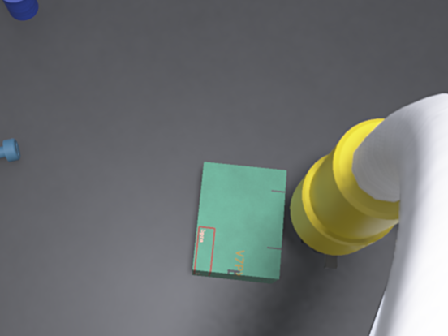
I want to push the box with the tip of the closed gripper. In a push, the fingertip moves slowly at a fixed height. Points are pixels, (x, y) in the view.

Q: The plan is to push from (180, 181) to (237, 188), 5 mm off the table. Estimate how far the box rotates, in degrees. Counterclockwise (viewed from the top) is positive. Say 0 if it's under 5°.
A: -28
